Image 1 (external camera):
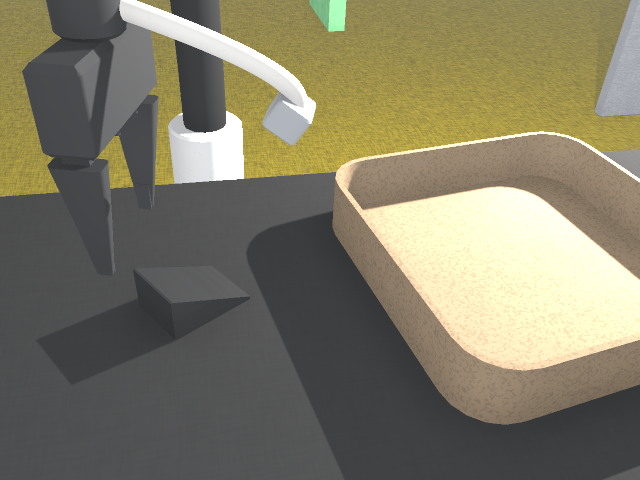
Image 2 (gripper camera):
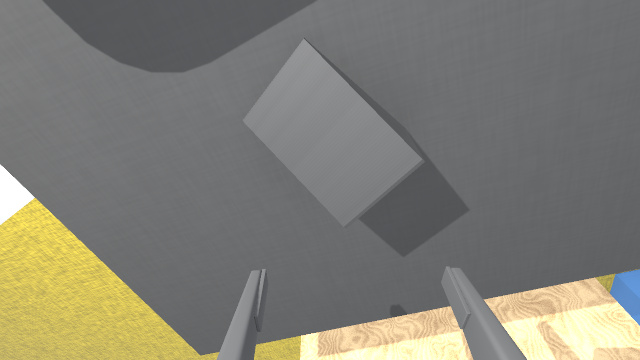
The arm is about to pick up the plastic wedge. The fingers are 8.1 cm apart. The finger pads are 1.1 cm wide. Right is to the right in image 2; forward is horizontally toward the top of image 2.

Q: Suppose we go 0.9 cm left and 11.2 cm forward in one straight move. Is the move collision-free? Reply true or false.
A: true
